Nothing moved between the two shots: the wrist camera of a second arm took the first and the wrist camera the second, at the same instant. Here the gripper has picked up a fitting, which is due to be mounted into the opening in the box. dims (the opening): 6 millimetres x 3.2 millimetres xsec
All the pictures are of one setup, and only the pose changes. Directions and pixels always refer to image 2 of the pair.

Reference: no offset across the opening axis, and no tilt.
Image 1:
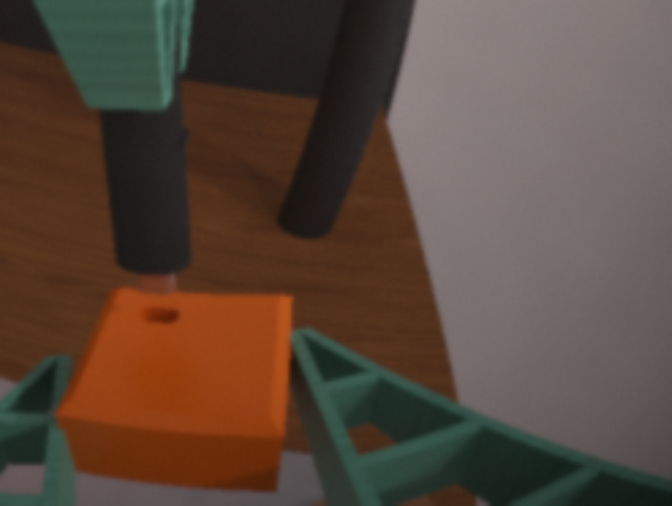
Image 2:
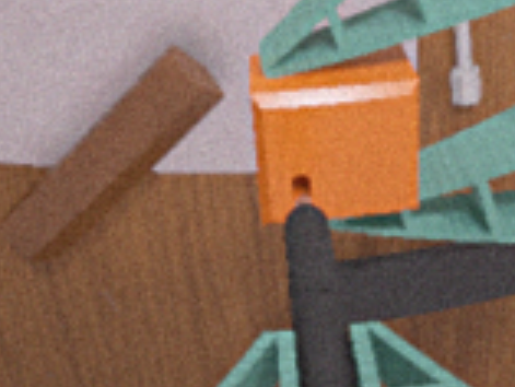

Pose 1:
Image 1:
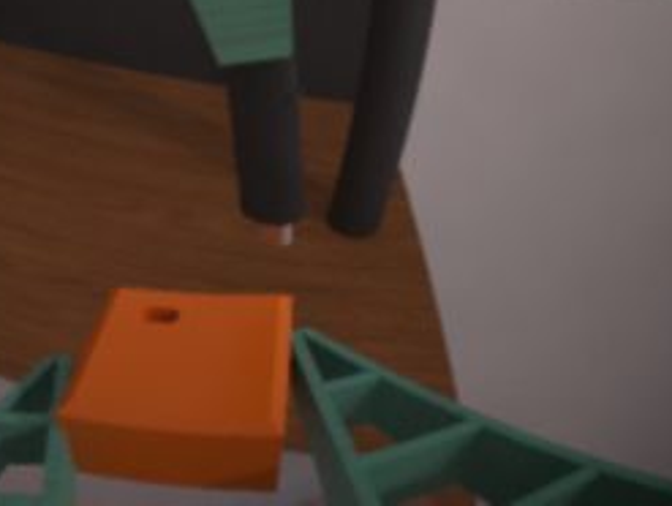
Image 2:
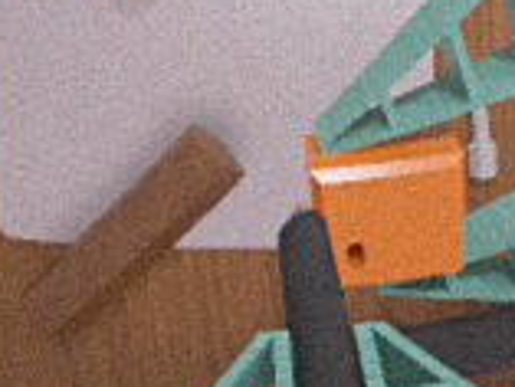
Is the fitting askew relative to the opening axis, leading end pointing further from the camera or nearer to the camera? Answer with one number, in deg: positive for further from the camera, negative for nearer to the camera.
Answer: -4
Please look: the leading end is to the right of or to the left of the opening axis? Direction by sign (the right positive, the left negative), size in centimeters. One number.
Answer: -0.79
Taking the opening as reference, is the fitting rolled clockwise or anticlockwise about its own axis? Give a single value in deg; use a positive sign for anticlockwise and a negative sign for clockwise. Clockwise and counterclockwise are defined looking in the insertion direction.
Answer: -31
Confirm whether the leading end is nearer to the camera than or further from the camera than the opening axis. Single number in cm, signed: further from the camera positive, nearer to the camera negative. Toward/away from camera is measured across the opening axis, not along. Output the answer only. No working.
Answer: -1.61
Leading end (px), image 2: (298,213)

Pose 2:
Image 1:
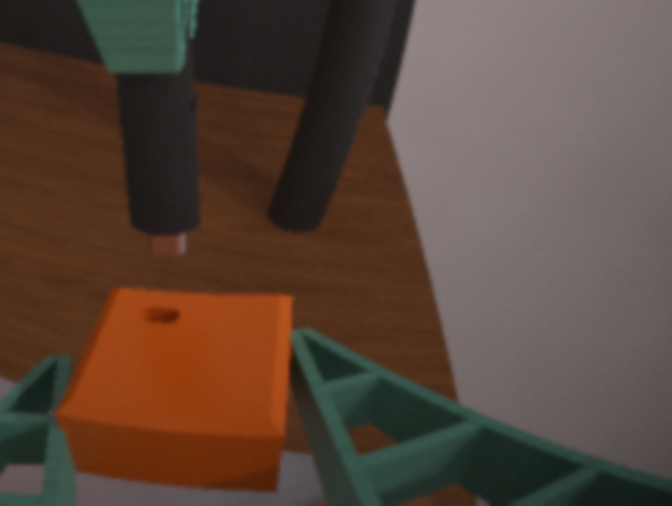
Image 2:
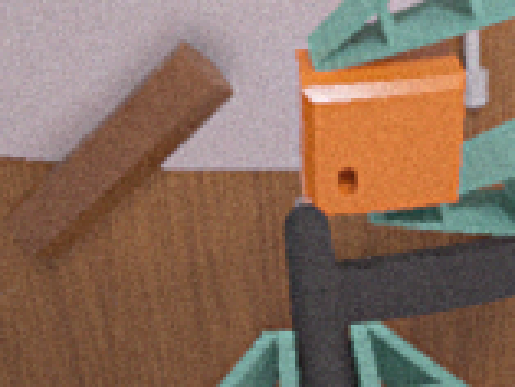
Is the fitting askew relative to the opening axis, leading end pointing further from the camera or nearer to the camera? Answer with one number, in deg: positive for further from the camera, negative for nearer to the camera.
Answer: 0
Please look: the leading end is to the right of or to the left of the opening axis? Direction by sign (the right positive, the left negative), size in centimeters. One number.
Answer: -0.75
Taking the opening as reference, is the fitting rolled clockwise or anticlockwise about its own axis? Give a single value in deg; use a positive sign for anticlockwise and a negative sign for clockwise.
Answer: 1
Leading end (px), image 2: (304,207)
